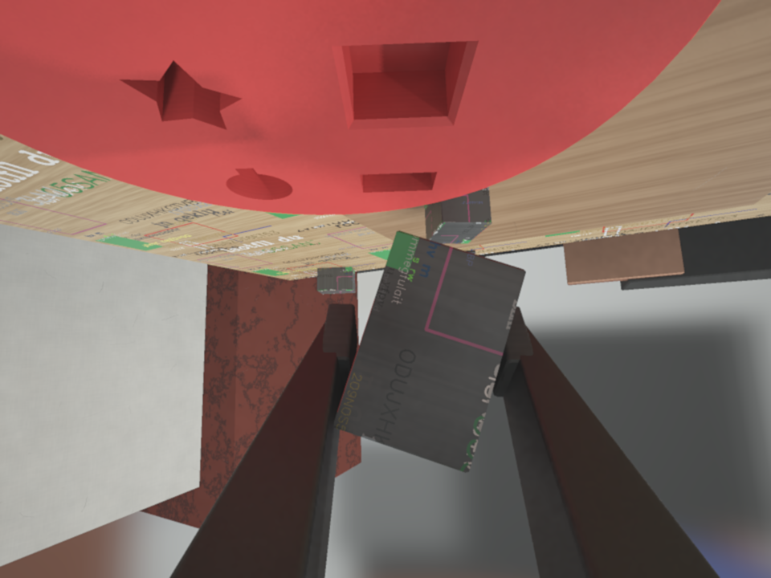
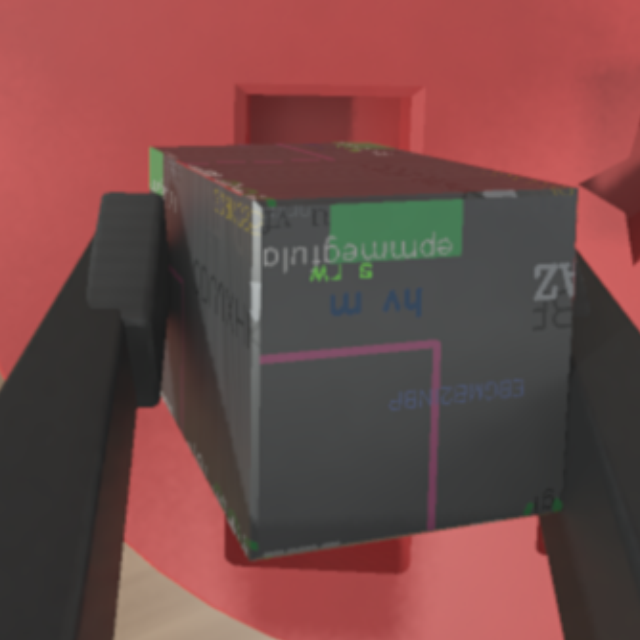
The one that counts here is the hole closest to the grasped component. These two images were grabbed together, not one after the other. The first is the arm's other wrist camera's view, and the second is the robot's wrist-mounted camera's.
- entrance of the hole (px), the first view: (402, 92)
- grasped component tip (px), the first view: (450, 261)
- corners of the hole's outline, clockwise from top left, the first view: (341, 52), (468, 48), (448, 122), (353, 125)
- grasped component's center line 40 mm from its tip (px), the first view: (401, 421)
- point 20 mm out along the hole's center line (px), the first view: (405, 162)
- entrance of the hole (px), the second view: (326, 178)
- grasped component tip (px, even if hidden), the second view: (260, 255)
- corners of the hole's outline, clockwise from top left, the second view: (245, 94), (413, 97), (406, 261), (243, 256)
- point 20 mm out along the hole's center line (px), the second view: (331, 199)
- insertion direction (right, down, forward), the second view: [0.06, -0.14, 0.99]
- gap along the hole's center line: 4.7 cm
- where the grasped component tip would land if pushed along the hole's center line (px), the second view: (270, 190)
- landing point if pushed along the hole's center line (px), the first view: (440, 85)
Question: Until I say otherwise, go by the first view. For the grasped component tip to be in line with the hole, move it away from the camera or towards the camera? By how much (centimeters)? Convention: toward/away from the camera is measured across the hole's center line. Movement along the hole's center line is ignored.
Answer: away, 0.1 cm
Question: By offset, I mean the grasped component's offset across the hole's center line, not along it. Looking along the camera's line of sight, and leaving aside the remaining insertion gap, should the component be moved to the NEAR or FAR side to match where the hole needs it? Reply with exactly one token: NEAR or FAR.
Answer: FAR
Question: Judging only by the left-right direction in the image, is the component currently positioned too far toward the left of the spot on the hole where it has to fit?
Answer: No
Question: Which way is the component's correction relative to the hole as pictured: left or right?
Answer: Left
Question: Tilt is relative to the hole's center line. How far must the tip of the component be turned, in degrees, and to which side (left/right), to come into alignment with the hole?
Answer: 20 degrees, left
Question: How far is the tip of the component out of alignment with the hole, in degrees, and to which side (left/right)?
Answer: 20 degrees, right
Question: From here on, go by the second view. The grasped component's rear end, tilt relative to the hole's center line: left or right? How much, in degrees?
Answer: right, 20 degrees
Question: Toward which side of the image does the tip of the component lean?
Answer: Left
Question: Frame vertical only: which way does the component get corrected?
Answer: Toward the top
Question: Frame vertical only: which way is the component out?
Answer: Toward the bottom
